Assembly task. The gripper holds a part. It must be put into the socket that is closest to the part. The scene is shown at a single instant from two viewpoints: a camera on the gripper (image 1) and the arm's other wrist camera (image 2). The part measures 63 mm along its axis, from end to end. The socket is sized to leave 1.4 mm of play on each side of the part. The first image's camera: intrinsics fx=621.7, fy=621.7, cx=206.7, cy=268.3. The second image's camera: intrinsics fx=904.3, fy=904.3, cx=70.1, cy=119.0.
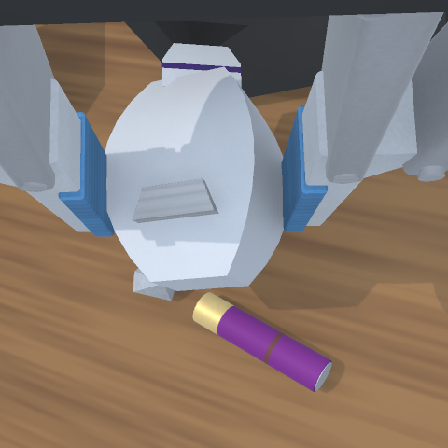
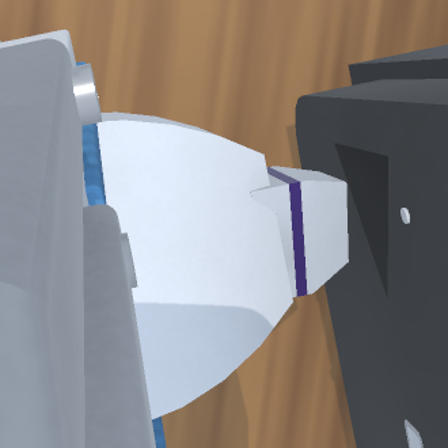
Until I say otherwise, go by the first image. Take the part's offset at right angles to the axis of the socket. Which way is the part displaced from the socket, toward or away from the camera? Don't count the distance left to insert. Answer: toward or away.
away
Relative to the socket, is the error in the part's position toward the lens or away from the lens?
Away from the lens
